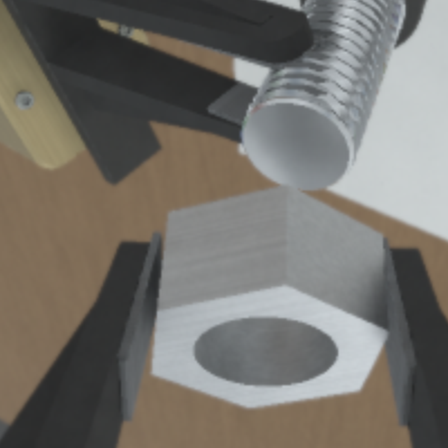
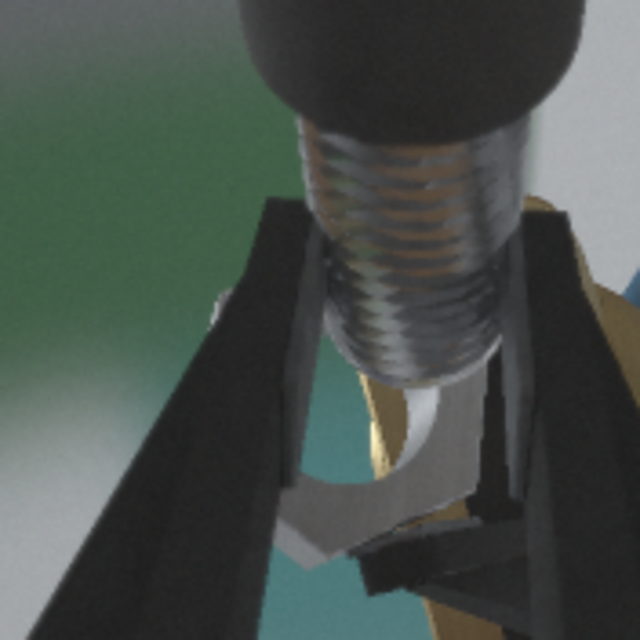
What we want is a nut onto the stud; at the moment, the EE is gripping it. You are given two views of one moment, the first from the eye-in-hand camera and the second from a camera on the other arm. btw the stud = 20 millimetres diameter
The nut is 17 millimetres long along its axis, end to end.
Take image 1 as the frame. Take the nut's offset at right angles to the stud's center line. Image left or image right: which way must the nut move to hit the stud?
Image left
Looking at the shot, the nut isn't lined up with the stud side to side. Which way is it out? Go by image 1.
Right
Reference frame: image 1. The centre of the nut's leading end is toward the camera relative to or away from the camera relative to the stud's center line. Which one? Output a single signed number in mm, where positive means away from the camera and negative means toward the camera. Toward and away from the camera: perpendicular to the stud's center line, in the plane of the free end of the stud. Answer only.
8
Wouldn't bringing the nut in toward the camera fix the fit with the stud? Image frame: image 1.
Yes
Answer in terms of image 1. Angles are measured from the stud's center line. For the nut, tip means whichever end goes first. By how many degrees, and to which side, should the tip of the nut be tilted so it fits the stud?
17° to the right
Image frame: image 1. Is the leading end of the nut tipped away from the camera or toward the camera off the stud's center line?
toward
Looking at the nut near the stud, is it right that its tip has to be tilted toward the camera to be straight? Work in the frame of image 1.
No
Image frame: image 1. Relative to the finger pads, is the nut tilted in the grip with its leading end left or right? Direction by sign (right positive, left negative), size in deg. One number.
0
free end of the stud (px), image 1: (295, 148)
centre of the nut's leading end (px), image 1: (268, 256)
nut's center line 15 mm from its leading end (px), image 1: (266, 341)
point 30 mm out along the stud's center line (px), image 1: (237, 280)
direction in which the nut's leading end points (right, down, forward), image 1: [0.00, -0.78, 0.62]
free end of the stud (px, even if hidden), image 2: (417, 306)
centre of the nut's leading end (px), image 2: (348, 391)
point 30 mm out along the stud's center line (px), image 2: (419, 421)
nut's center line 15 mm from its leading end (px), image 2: (329, 414)
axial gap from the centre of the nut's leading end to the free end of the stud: 17 mm
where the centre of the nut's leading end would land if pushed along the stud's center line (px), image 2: (340, 322)
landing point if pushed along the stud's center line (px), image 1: (297, 185)
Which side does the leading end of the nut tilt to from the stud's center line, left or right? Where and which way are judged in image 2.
right
